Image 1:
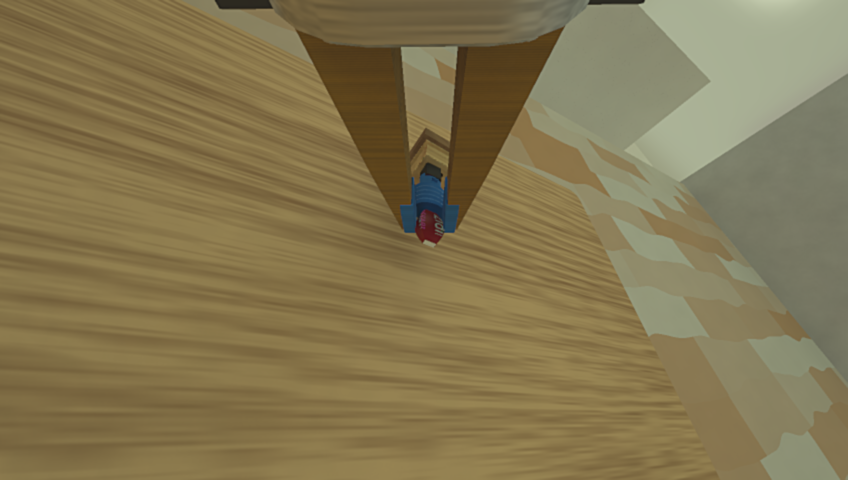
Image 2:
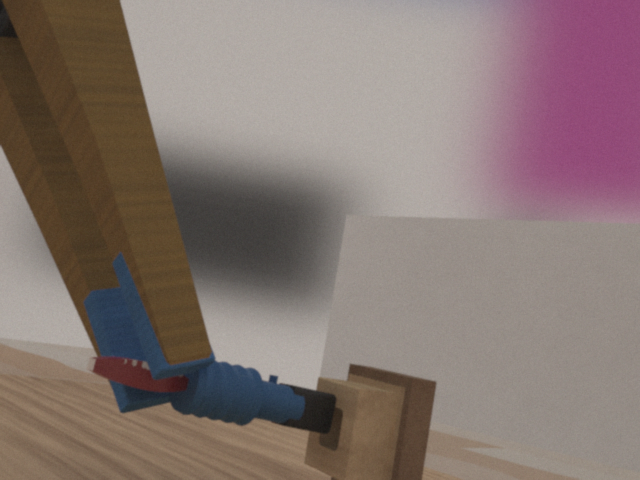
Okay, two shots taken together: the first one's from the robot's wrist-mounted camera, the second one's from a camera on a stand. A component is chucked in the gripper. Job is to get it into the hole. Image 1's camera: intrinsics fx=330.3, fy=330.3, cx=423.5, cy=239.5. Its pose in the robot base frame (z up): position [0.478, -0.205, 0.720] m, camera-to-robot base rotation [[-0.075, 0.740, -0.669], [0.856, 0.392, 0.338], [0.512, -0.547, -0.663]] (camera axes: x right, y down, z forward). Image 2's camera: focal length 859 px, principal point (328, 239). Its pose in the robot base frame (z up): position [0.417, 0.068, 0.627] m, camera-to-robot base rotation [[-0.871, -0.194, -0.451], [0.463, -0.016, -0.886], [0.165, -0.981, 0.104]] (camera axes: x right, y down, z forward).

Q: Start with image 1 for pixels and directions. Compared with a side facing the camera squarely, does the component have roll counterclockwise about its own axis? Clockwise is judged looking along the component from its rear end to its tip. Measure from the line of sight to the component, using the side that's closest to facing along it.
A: No
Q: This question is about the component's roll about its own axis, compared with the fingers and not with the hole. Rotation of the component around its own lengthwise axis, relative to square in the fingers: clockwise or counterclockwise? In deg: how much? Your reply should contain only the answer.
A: Clockwise, 28.7 degrees
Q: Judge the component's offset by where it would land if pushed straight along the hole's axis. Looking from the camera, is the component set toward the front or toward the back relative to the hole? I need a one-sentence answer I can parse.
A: It is set toward the front.
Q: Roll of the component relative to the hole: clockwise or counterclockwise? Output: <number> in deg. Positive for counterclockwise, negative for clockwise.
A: +3.0
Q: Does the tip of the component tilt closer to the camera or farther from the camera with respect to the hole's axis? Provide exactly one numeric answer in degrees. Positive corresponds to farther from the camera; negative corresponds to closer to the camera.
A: +3.5
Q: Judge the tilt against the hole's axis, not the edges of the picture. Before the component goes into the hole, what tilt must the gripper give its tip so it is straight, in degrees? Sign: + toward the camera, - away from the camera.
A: +3.5°
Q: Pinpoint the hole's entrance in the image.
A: (432, 176)
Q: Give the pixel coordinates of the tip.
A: (430, 171)
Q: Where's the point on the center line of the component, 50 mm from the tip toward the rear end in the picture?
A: (429, 222)
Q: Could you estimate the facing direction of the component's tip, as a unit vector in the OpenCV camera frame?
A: [0.02, -0.70, 0.71]
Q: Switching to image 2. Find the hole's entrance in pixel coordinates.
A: (330, 427)
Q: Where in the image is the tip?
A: (324, 412)
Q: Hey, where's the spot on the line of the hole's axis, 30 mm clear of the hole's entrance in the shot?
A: (230, 416)
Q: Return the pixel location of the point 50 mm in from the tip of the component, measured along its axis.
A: (155, 377)
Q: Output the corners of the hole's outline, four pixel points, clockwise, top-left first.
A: (324, 403), (343, 410), (337, 452), (317, 444)
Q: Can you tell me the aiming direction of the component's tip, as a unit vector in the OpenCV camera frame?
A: [0.85, 0.27, 0.46]
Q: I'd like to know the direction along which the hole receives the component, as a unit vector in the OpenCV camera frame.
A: [0.87, 0.19, 0.45]
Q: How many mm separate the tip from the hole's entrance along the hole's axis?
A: 0.8 mm
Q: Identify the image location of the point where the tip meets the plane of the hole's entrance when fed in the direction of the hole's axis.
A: (326, 413)
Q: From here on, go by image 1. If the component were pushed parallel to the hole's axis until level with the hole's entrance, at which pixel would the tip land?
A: (430, 170)
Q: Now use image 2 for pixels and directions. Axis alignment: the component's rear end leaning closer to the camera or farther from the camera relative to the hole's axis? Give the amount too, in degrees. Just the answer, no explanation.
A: Closer, 1.4 degrees
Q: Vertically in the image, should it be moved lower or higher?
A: Lower
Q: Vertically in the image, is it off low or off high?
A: High
